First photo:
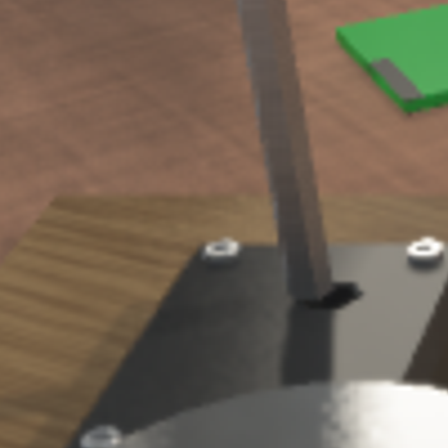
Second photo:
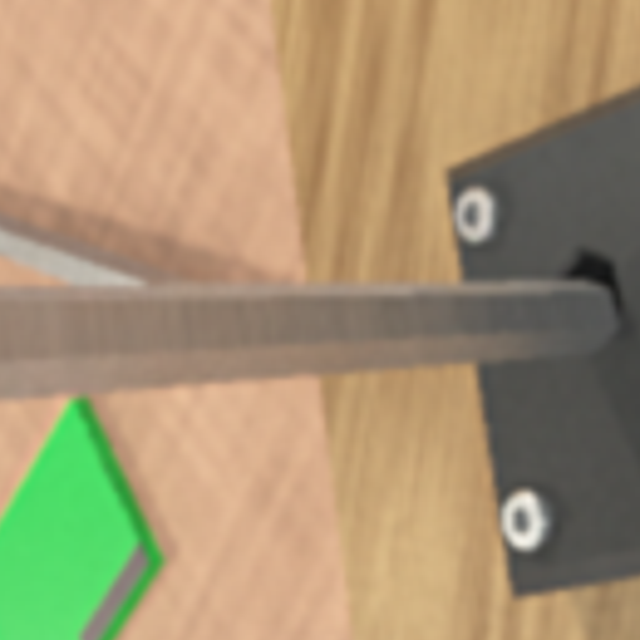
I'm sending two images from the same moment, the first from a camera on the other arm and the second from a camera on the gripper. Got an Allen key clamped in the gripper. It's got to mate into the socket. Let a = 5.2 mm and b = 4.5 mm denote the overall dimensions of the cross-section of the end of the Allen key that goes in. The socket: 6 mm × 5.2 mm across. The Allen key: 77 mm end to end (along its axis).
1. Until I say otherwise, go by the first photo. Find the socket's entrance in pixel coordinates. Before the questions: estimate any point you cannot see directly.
(332, 295)
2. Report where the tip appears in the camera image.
(311, 292)
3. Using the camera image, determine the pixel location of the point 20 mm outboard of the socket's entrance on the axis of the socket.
(310, 123)
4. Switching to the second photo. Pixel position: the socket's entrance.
(586, 292)
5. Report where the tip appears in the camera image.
(592, 316)
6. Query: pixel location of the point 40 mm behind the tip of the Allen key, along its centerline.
(38, 341)
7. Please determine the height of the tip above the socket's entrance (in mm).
0.8 mm
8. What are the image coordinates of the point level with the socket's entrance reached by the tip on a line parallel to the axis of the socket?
(600, 316)
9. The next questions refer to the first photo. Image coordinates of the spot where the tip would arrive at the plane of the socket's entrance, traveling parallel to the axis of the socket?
(311, 298)
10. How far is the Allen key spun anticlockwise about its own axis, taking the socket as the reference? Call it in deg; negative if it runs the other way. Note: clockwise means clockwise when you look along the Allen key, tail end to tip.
1
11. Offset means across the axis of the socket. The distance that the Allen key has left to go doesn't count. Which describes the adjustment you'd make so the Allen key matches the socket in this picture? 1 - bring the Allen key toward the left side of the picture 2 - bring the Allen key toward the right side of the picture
2
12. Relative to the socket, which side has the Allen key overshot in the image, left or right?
Left
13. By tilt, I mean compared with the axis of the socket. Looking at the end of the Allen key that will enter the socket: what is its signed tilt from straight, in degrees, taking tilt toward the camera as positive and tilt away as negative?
-4°
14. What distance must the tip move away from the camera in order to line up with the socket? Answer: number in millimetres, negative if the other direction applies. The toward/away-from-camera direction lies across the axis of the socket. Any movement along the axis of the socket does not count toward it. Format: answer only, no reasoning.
0.3
